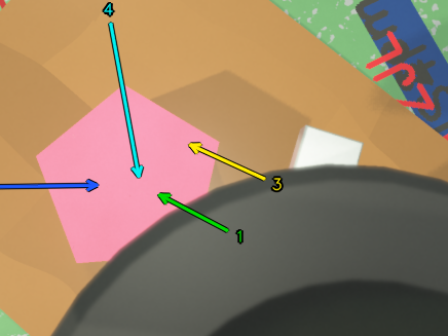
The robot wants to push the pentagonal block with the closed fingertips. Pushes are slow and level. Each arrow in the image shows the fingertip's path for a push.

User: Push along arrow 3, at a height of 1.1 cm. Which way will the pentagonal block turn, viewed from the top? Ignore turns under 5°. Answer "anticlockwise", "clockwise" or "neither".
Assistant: anticlockwise
